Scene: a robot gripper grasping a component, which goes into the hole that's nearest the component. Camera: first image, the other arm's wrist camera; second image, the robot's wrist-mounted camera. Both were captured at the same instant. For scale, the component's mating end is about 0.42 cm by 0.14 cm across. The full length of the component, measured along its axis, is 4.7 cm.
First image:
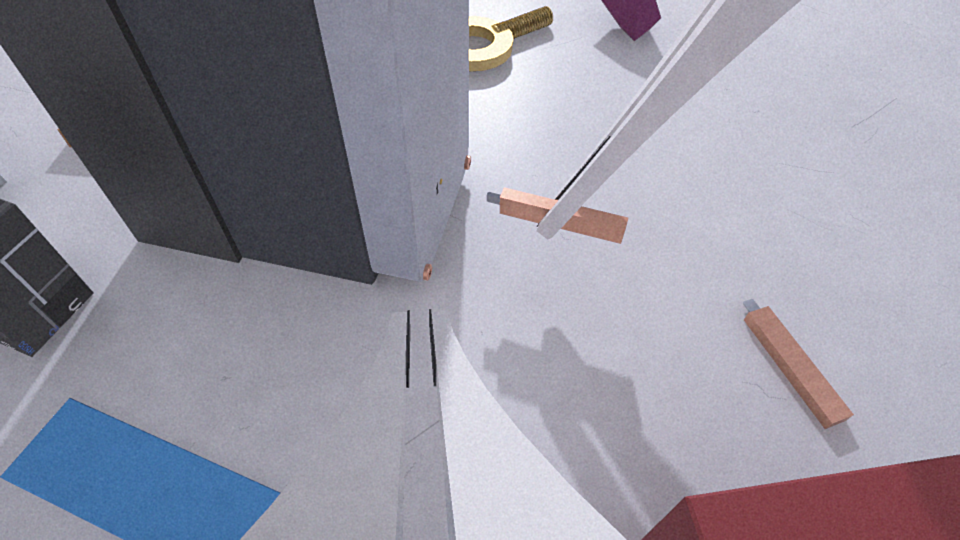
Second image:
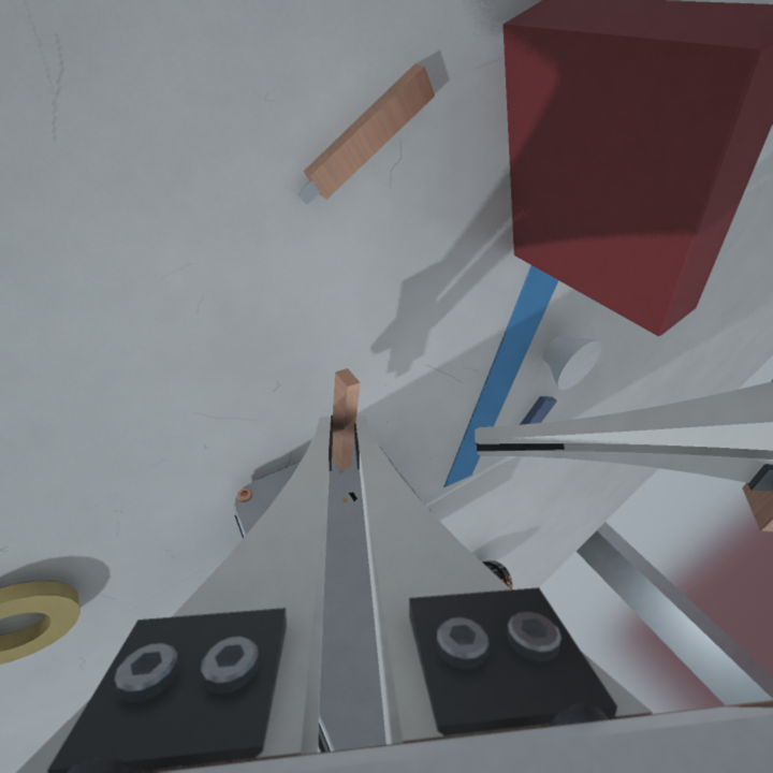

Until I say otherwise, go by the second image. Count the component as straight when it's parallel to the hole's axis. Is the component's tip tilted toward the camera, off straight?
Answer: Yes.
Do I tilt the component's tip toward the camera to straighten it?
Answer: No.
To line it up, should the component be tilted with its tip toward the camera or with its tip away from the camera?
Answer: Tilt it 1.7° with its tip away from the camera.
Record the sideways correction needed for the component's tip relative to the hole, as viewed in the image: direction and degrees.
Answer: Right, 4.5°
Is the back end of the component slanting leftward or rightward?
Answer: It slants rightward.
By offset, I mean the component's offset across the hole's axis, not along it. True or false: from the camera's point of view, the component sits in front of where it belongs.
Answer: False
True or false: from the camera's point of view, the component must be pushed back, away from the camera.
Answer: False
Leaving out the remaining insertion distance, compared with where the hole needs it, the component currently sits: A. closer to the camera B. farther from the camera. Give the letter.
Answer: B
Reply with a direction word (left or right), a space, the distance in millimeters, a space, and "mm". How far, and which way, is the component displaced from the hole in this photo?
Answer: left 5.2 mm
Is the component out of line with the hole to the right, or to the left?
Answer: left
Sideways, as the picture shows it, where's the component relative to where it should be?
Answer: Too far left
